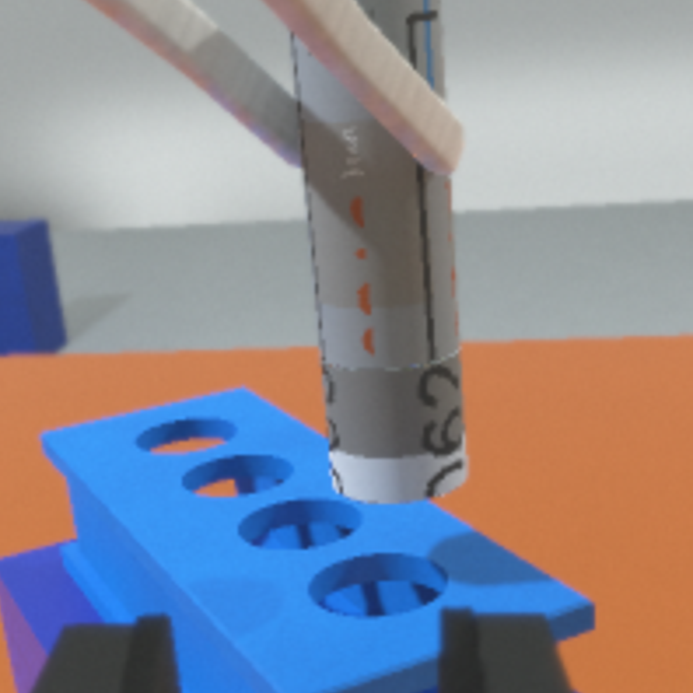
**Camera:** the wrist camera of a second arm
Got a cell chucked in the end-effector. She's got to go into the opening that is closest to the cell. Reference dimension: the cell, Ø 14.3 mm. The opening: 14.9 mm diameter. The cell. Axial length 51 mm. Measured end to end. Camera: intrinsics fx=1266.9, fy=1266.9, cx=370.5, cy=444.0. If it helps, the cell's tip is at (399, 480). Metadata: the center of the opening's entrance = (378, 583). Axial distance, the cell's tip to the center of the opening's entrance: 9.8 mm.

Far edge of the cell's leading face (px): (397, 456)
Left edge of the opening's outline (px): (307, 589)
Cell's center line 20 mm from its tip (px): (385, 295)
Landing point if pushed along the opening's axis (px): (406, 563)
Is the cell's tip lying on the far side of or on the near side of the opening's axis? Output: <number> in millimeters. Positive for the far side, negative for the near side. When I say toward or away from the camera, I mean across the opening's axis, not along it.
+4.2
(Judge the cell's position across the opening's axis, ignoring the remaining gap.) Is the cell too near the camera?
No
